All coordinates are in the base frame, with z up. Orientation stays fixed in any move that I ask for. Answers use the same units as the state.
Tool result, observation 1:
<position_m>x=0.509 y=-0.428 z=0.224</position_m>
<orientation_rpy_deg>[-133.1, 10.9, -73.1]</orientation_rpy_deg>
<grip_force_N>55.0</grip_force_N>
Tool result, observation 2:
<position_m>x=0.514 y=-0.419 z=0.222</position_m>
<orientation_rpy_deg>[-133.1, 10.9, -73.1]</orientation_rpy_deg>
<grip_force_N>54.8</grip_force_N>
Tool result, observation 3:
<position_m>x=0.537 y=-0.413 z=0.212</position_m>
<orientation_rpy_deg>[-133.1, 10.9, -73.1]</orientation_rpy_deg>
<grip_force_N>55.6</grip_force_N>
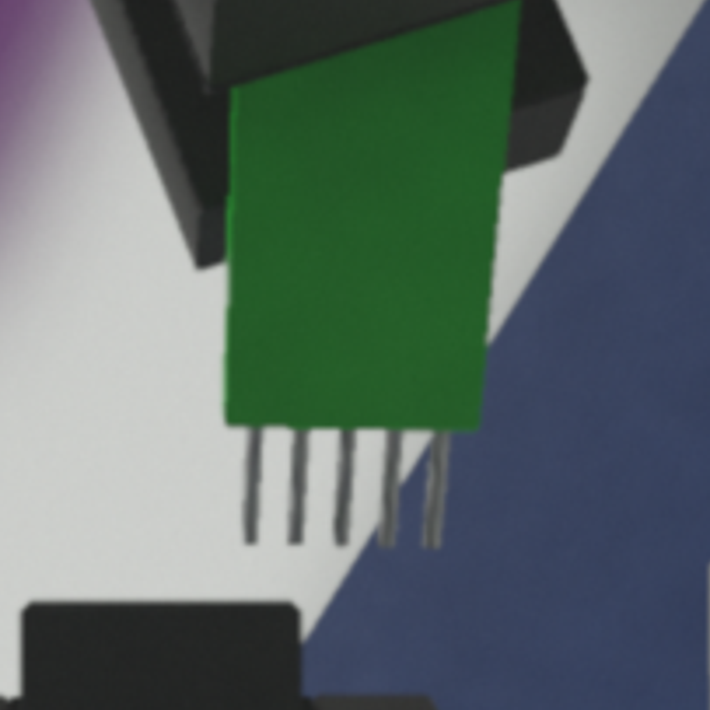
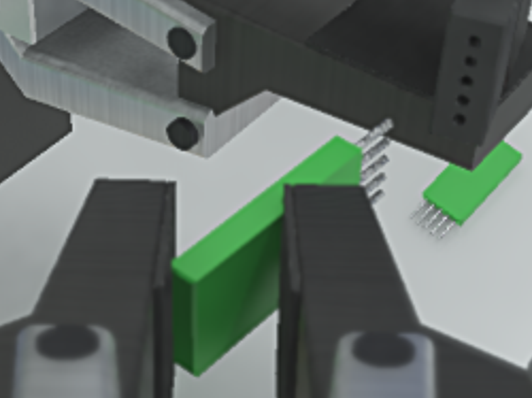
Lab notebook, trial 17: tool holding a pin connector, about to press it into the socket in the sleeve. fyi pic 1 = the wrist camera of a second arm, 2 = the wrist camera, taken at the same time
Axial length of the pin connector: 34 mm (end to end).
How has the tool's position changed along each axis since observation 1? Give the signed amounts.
x=0.028 y=0.015 z=-0.012

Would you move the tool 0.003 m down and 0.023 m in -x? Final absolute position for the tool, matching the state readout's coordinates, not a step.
x=0.514 y=-0.413 z=0.209
